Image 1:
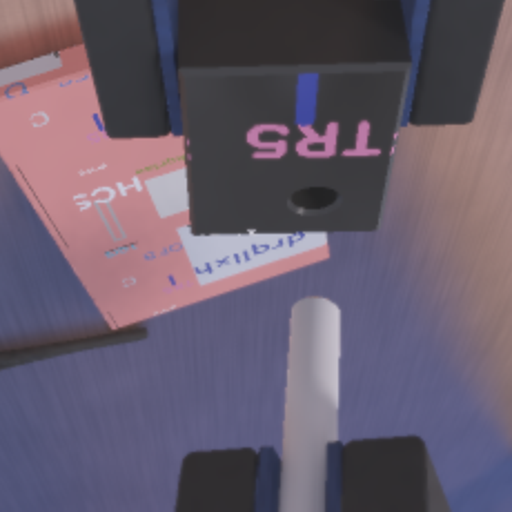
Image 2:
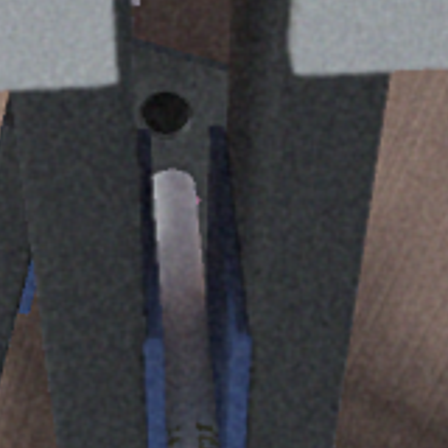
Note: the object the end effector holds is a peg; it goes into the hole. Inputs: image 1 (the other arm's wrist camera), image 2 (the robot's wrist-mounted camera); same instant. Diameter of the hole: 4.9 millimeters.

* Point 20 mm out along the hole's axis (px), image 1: (332, 393)
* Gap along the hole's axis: 12.0 mm

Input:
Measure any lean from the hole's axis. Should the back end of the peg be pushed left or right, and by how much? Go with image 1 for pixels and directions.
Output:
Right, 6°

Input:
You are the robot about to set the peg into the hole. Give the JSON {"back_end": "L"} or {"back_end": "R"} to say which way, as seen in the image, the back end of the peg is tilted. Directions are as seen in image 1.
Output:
{"back_end": "L"}
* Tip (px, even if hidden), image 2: (170, 183)
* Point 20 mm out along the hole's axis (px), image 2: (162, 219)
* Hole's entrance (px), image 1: (314, 201)
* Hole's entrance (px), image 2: (166, 115)

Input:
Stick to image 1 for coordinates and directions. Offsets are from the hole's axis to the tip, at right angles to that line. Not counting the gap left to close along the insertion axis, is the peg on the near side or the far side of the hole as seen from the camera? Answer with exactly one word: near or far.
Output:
near

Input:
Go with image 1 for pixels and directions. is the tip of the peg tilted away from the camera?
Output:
yes

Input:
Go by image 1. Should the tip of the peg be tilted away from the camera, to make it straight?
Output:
No
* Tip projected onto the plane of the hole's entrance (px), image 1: (306, 198)
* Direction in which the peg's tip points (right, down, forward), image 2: [-0.03, -0.77, 0.64]
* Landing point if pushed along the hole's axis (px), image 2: (172, 123)
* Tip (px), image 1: (315, 307)
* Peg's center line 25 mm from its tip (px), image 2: (186, 386)
